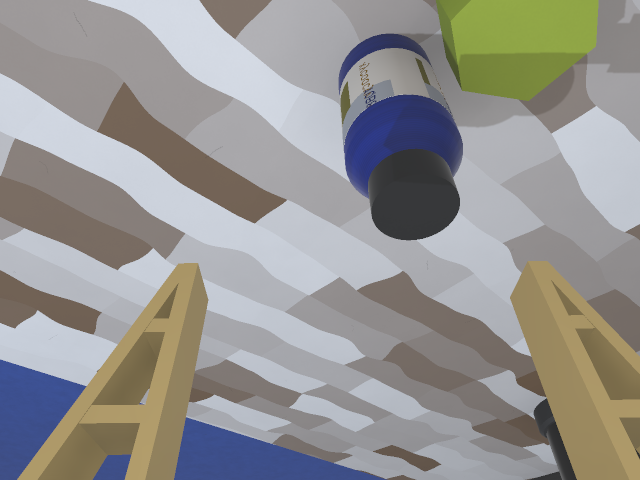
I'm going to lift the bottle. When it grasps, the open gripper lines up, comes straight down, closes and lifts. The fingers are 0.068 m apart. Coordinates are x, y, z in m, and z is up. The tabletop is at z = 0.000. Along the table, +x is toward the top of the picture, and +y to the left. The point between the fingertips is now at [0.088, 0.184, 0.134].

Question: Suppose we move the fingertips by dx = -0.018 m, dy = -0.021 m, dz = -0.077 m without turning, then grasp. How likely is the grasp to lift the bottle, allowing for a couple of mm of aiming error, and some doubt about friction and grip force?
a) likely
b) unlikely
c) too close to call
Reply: a
